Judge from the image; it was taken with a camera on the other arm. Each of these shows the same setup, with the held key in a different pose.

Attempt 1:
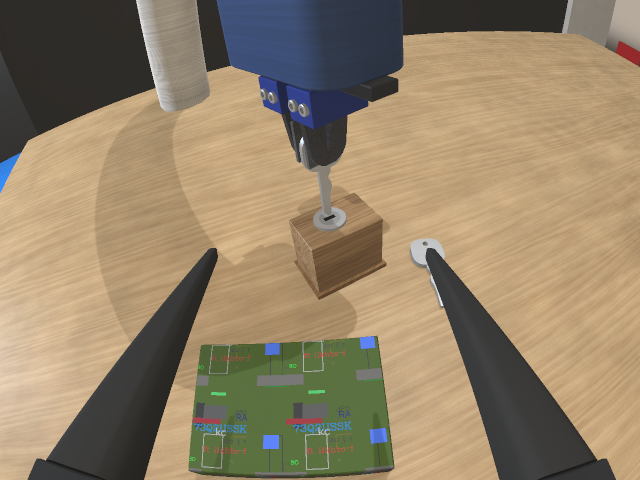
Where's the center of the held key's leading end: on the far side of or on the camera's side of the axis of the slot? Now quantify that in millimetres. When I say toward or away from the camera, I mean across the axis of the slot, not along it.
0 mm
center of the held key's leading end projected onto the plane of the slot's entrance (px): (329, 217)
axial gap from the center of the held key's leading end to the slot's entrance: 3 mm

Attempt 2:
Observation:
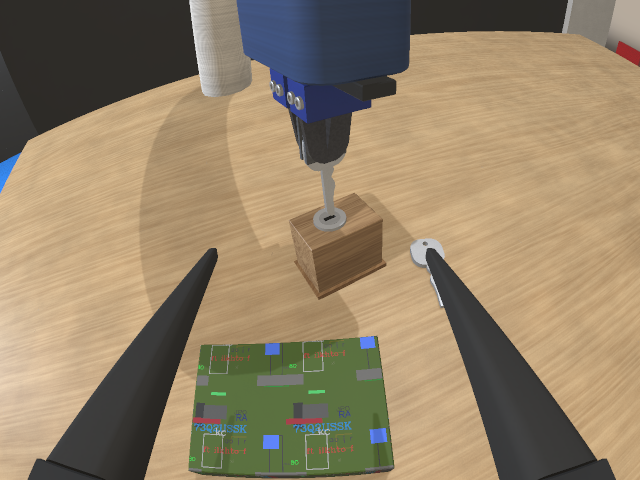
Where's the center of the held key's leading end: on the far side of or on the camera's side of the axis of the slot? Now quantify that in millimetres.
4 mm to the camera's side
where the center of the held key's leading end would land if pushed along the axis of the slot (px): (332, 221)
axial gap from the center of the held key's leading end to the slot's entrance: 6 mm

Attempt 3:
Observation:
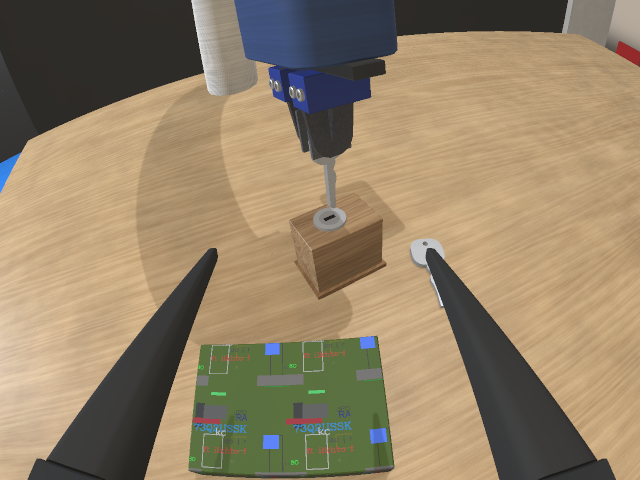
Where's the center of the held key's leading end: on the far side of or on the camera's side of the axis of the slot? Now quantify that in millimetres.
3 mm to the far side
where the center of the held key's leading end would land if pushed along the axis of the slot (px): (334, 213)
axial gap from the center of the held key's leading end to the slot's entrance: 5 mm

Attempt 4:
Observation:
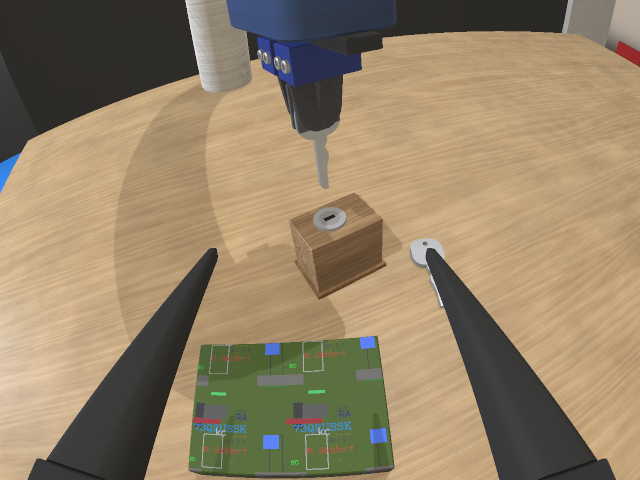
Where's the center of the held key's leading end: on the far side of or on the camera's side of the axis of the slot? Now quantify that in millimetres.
0 mm
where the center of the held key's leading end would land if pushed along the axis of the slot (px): (329, 217)
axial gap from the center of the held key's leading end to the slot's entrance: 23 mm

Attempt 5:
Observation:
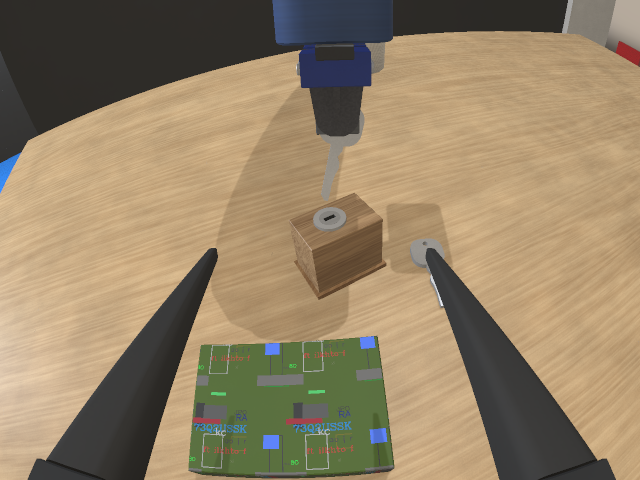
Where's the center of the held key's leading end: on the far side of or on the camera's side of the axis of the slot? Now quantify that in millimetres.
1 mm to the camera's side
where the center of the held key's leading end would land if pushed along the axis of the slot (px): (328, 219)
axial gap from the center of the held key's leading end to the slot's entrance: 15 mm

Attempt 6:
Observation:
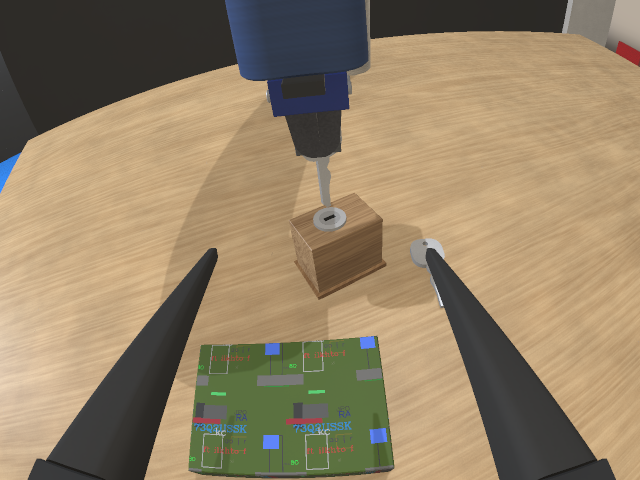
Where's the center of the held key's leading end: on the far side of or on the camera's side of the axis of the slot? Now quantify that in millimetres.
0 mm
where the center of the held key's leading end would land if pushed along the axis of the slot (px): (329, 217)
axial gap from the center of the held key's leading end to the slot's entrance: 10 mm

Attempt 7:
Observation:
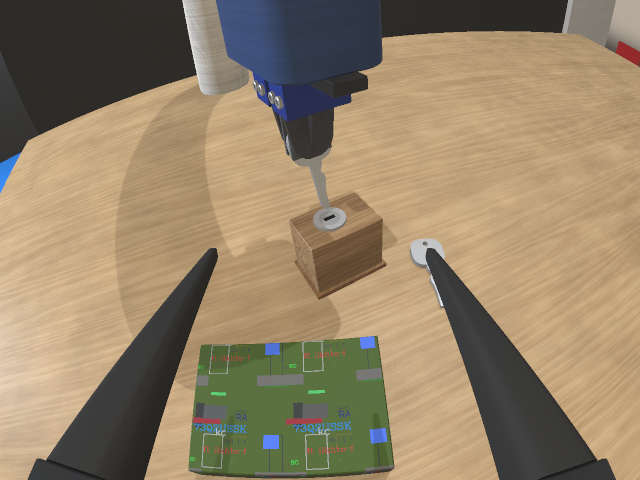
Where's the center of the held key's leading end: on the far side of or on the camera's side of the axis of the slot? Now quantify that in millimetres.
2 mm to the far side
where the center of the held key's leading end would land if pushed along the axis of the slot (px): (328, 216)
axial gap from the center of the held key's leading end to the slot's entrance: 7 mm

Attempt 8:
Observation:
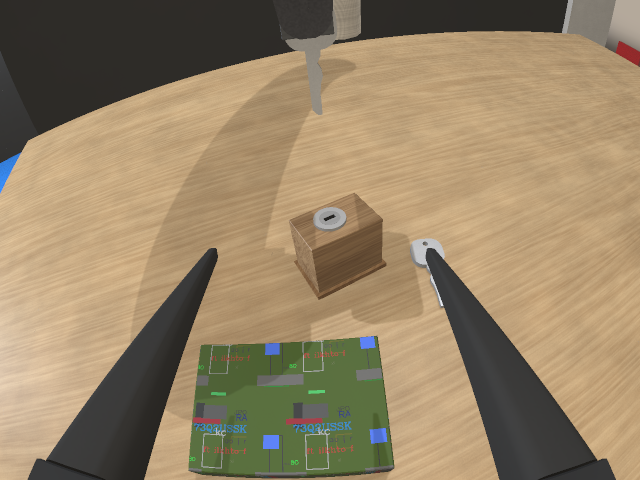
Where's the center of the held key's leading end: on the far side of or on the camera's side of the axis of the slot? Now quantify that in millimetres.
1 mm to the camera's side
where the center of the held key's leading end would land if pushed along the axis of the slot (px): (332, 218)
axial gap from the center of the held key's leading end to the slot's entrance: 69 mm
